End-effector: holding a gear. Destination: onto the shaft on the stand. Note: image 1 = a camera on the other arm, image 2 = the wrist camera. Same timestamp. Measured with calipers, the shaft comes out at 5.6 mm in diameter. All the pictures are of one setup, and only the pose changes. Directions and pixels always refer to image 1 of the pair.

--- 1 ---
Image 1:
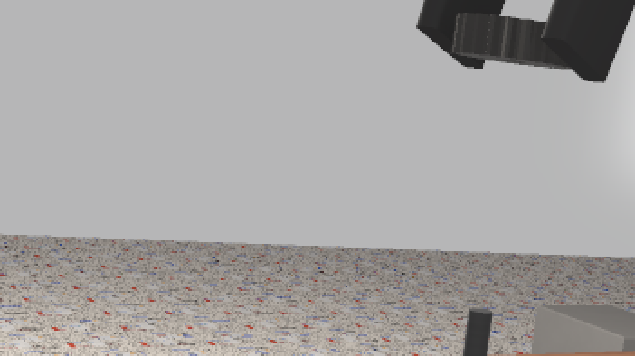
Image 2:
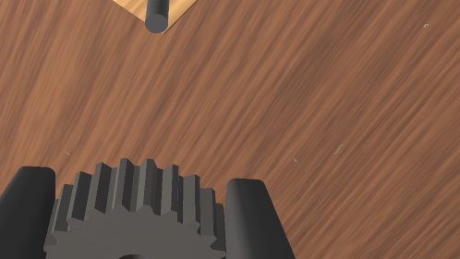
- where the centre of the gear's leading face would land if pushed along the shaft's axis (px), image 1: (480, 310)

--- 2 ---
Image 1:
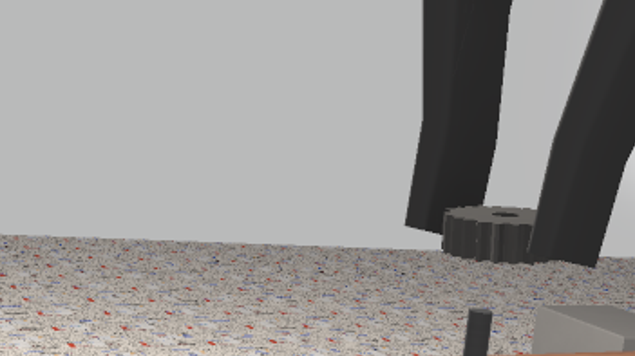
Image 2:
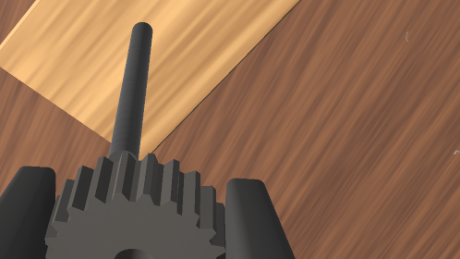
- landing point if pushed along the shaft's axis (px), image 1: (495, 314)
